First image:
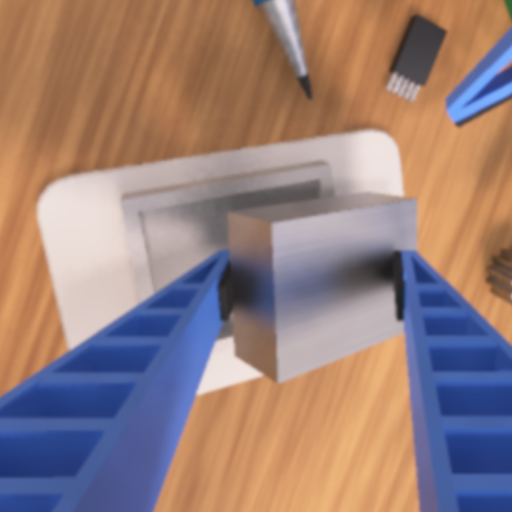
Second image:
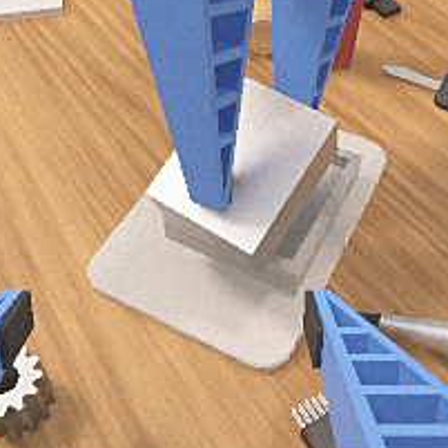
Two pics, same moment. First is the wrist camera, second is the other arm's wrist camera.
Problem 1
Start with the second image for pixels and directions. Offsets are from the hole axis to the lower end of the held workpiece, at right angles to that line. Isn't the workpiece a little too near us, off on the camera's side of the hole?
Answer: Yes
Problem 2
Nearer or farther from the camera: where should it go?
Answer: farther
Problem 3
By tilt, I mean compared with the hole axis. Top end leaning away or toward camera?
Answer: toward
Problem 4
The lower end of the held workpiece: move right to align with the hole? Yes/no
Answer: yes
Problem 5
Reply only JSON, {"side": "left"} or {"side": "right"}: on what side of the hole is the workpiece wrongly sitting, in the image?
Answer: {"side": "left"}
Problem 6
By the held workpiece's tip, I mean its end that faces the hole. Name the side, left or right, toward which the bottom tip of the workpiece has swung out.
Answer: right
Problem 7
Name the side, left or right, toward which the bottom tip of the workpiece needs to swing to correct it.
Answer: left
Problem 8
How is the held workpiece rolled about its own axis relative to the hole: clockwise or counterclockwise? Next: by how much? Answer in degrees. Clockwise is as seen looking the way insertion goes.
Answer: 7° clockwise
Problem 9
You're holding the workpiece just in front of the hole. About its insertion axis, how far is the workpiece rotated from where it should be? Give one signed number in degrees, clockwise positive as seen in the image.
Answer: +7°
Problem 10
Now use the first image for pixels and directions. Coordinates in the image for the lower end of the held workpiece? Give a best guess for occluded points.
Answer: (307, 266)
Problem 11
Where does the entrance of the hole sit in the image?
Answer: (245, 263)
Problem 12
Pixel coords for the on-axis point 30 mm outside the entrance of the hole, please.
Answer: (261, 294)
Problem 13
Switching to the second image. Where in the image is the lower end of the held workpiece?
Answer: (250, 183)
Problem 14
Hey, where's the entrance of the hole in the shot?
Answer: (267, 184)
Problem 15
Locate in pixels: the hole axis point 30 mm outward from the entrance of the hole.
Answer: (272, 127)
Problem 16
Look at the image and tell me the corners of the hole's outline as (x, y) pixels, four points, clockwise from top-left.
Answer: (247, 121), (349, 159), (292, 261), (178, 212)
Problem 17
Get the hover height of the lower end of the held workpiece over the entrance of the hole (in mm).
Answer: 16.5
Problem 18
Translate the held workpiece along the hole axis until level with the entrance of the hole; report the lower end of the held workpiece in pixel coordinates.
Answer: (249, 213)
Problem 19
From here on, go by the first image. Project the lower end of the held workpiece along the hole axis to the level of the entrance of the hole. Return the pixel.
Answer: (295, 252)
